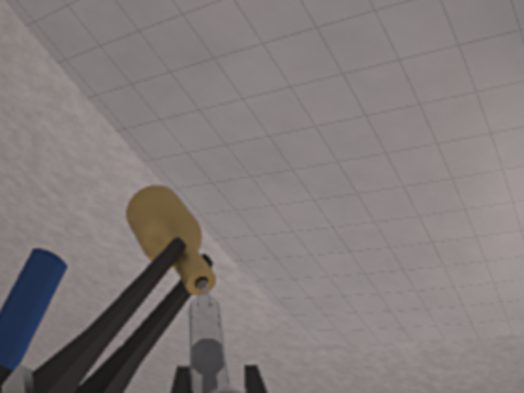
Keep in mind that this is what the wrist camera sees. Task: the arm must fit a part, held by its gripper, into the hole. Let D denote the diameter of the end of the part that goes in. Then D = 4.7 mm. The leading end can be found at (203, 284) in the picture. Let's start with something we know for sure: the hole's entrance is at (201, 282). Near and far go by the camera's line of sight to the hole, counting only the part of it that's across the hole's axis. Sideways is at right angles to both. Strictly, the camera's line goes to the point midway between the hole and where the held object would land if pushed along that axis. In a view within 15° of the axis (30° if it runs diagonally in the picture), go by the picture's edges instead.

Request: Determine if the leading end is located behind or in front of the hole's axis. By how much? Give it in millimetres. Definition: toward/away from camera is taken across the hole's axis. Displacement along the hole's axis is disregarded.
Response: 2.2 mm in front

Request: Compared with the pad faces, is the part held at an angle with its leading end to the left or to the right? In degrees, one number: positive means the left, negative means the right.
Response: 1

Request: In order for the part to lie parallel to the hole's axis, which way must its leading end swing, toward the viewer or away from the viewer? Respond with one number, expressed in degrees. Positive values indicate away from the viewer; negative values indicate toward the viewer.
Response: -17

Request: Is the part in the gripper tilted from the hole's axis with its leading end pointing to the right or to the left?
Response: Right

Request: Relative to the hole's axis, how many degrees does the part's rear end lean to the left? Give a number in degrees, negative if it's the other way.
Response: 12

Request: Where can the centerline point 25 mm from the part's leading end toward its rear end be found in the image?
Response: (204, 313)

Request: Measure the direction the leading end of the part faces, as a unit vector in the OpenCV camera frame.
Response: [-0.06, -0.12, 0.99]

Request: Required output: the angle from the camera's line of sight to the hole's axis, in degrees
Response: 38

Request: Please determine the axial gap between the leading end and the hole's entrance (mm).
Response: 4.5

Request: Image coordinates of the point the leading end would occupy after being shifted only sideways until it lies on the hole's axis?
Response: (205, 288)

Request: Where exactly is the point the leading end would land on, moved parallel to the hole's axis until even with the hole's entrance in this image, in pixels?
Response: (199, 278)
